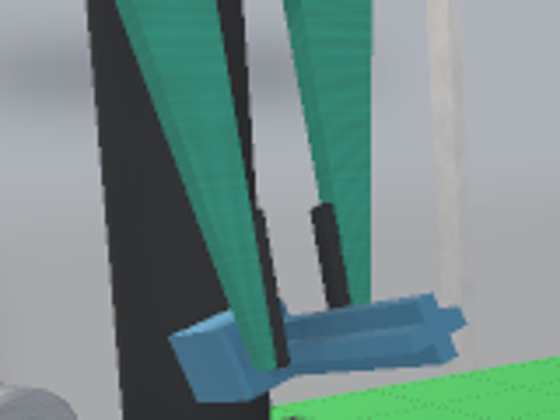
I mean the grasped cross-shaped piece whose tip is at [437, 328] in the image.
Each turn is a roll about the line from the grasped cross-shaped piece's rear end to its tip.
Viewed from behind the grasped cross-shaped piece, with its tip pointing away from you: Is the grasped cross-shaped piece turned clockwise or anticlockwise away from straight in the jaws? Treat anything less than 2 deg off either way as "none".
clockwise
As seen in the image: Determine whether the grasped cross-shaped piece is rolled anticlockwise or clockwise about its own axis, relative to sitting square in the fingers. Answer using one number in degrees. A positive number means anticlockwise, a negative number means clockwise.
16
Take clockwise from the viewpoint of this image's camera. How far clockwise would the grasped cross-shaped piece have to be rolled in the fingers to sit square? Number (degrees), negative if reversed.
16
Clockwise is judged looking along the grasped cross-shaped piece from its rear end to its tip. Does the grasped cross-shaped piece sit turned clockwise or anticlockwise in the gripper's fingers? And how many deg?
clockwise, 16 deg
